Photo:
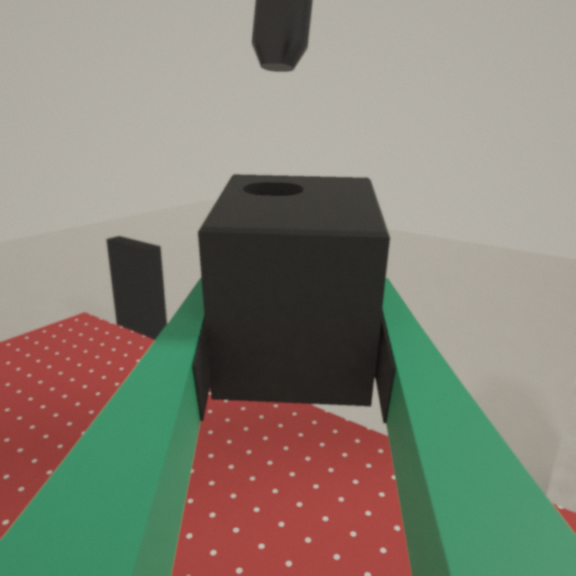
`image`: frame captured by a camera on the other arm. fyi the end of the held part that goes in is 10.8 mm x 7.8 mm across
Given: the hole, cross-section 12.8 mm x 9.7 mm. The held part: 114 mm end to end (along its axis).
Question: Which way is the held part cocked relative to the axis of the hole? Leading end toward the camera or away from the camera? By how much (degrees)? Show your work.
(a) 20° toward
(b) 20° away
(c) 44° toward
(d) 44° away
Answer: If it were straight, the held part would be seen about 86° from end-on
It's seen about 106° from end-on
Its back end leans 106 - 86 = 20° away from the camera, so its leading end points toward the camera
Answer: a
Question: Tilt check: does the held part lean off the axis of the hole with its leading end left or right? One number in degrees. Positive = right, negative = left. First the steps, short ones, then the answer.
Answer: Leading end at (277, 67)
10 mm back along its center line: (282, 11)
If it were straight, that would be at (277, 6)
The difference has a component of 6.0 px right
At about 5.54 px/mm, that's 6.0 / 5.54 = 1.1 mm
Its back end leans asin(1.1 / 10) = 6° that way, so its leading end points left
Answer: -6
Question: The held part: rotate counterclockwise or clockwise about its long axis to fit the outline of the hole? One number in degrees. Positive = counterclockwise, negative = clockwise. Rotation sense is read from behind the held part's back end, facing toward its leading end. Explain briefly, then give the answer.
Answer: Across its leading end, its midline runs from (261, 67) to (293, 67)
Matched to the hole, that would run from (260, 66) to (294, 69)
So it's rolled about 19° clockwise
Answer: 19
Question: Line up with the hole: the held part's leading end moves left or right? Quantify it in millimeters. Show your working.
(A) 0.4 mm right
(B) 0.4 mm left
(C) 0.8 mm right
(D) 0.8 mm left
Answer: Leading end at (277, 67), hole at (273, 188)
Gap along the axis ≈ 23.1 mm
Pushed straight in, it lands at (277, 188)
Its miss has a component of 3.9 px right
Scale that way ≈ 4.8 px/mm
Offset = 3.9 / 4.8 = 0.8 mm
Answer: D
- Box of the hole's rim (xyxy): [242, 182, 303, 195]
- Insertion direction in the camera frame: [-0.01, 0.89, 0.46]
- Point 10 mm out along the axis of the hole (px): (273, 139)
